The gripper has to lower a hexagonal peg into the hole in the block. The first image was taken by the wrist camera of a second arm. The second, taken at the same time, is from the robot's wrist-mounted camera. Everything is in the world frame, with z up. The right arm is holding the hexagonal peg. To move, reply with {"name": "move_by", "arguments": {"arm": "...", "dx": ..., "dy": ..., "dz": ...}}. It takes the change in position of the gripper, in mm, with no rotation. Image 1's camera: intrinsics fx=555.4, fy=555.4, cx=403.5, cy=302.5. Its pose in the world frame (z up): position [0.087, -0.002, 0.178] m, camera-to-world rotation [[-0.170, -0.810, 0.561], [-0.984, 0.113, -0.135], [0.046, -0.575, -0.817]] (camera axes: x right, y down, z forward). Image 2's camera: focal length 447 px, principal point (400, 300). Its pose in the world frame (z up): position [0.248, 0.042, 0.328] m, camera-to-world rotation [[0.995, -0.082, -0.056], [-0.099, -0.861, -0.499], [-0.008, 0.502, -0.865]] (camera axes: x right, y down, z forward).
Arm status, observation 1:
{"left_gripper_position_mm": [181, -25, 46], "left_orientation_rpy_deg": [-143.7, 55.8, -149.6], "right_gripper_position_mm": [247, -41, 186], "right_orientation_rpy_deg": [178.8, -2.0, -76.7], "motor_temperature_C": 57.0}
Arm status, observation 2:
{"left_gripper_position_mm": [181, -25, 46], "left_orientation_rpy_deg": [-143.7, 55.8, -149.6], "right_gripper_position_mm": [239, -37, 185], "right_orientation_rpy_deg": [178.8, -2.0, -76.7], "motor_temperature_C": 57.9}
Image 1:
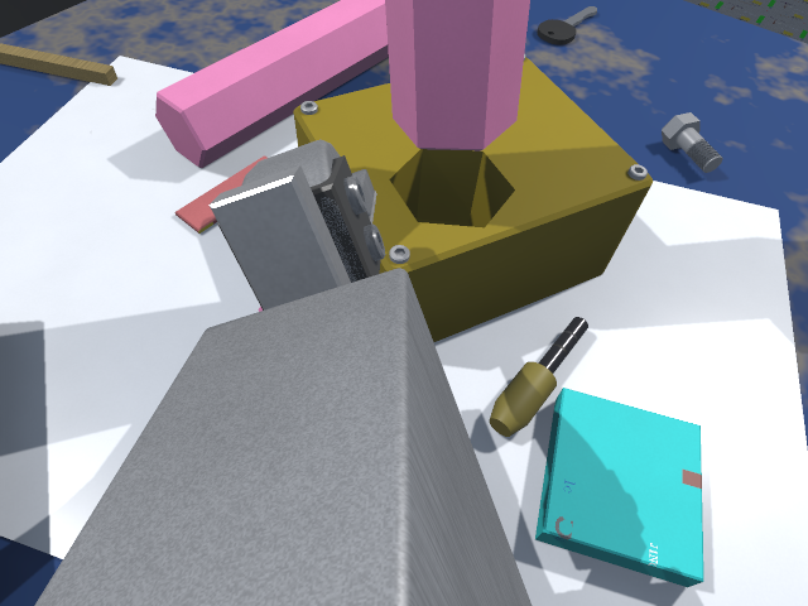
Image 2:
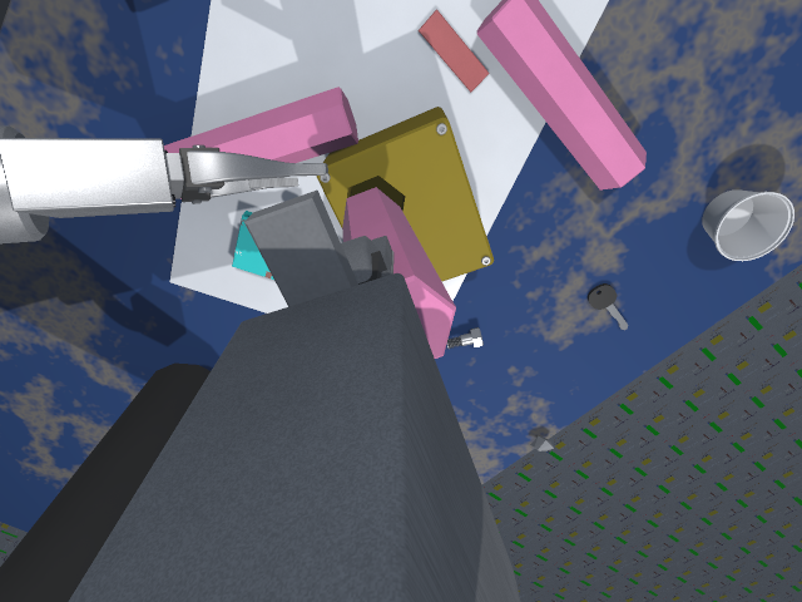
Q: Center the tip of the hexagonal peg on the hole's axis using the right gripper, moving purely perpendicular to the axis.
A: {"name": "move_by", "arguments": {"arm": "right", "dx": 0, "dy": -3, "dz": 0}}
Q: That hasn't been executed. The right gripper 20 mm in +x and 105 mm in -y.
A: {"name": "move_by", "arguments": {"arm": "right", "dx": 20, "dy": -105, "dz": 0}}
